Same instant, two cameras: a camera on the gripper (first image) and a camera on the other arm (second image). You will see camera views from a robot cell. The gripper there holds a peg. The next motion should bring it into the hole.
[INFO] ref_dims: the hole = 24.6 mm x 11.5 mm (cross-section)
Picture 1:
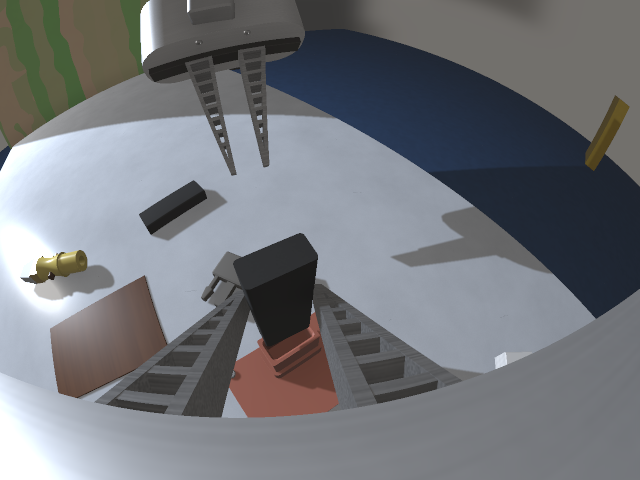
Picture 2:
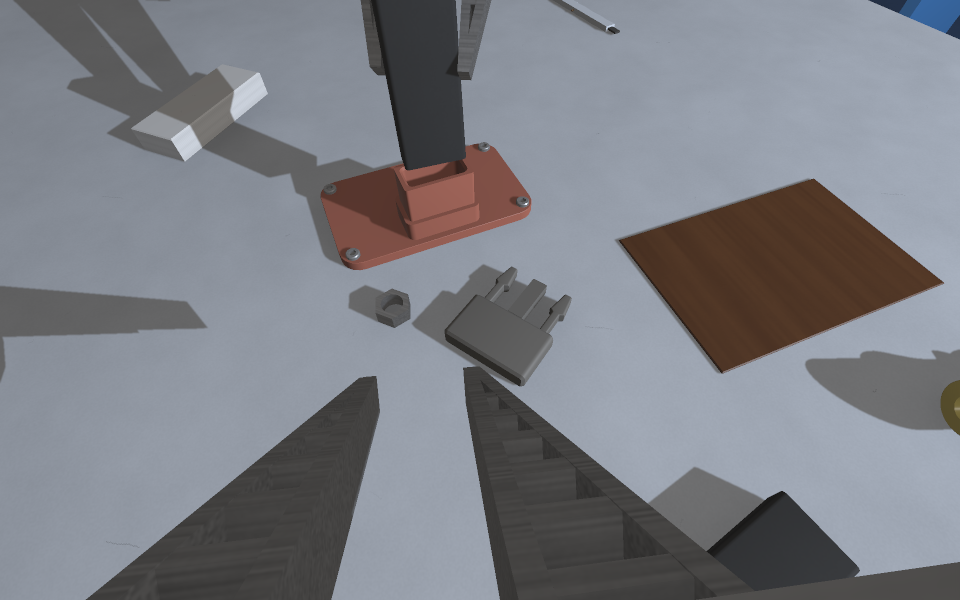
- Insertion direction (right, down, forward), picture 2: [0.01, 0.60, 0.80]
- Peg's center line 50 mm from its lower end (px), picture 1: (278, 281)

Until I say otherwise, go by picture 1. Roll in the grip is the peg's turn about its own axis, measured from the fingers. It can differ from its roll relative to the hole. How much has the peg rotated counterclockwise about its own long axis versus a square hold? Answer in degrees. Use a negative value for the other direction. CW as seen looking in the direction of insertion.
23

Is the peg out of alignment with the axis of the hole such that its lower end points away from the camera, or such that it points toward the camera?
Away

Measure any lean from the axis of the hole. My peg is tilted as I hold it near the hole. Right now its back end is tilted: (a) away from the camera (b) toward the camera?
b
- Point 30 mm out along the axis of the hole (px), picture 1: (284, 317)

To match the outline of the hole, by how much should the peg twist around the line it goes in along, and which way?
Anticlockwise, 6°.

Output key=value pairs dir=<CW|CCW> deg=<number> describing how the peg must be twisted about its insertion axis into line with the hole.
dir=CCW deg=6
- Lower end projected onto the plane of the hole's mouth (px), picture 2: (435, 174)
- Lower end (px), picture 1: (284, 327)
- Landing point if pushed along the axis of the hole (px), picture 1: (285, 333)
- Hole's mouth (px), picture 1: (288, 338)
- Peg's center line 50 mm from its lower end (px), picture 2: (415, 20)
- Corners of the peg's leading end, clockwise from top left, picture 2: (400, 154), (459, 142), (467, 158), (405, 171)
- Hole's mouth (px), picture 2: (433, 169)
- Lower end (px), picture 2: (433, 156)

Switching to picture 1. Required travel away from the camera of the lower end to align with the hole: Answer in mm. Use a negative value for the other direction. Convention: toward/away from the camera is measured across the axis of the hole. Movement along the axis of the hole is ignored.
-3.4
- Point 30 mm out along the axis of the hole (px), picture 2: (425, 103)
